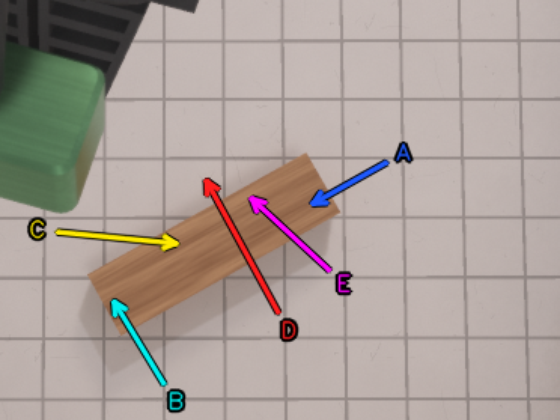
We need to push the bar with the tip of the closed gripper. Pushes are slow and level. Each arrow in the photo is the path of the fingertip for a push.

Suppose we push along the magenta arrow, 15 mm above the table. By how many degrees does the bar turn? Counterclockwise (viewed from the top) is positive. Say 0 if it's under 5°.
31
